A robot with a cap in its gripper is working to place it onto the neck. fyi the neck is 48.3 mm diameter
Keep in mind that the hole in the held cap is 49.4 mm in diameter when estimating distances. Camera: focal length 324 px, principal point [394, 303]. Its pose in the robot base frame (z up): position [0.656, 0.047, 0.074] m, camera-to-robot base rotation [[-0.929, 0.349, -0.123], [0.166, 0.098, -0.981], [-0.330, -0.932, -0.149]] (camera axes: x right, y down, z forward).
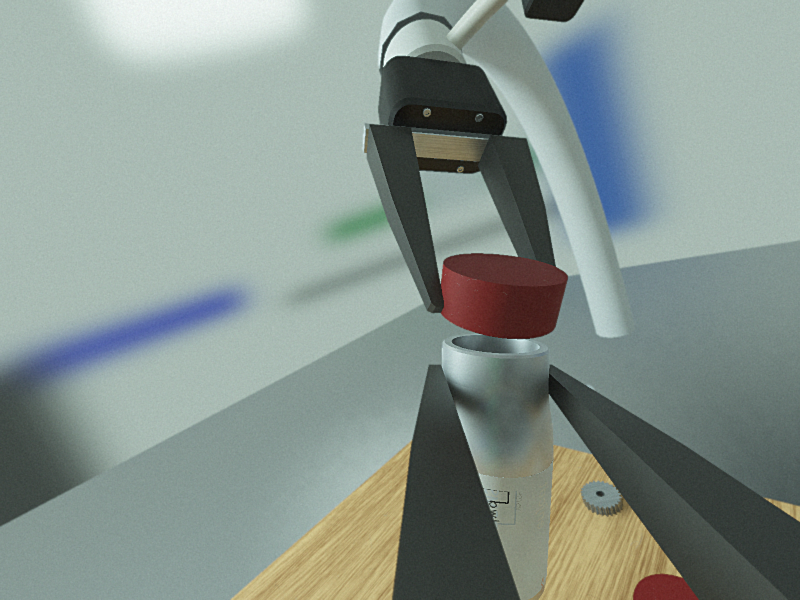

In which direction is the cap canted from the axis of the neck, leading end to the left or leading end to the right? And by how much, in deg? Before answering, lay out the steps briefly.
Leading end at [494, 312]
20 mm back along its center line: [501, 271]
If it were straight, that would be at [496, 269]
The difference has a component of 5.7 px to the right
At about 2.31 px/mm, that's 5.7 / 2.31 = 2.5 mm
Its back end leans asin(2.5 / 20) = 7° that way, so its leading end points to the left
Final answer: 7 degrees left
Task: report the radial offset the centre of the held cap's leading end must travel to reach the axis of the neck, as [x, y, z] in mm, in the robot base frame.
[-0.2, -0.1, -0.1]
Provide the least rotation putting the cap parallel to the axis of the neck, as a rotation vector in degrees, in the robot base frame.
[15, 0, 6]
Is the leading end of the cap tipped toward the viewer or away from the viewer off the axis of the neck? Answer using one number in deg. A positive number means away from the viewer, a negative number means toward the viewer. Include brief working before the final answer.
If it were straight, the cap would be seen about 83° from end-on
It's seen about 68° from end-on
Its back end leans 83 - 68 = 15° toward the viewer, so its leading end points away from the viewer
Final answer: 15
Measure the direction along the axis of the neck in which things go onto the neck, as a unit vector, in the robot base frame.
[0.34, 0.00, -0.94]
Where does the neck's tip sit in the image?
[493, 343]
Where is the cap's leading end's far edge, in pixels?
[496, 295]
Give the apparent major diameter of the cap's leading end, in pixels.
119
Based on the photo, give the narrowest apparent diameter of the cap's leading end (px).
42
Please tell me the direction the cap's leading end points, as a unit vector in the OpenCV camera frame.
[-0.05, 0.93, 0.37]
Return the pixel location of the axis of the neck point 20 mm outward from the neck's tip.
[495, 300]
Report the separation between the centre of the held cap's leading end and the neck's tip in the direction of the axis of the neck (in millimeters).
14.4
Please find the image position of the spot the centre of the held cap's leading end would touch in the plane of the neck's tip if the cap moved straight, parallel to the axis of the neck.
[493, 343]
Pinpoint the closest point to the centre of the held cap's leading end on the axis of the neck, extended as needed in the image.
[495, 312]
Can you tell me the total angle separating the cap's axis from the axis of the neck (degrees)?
16
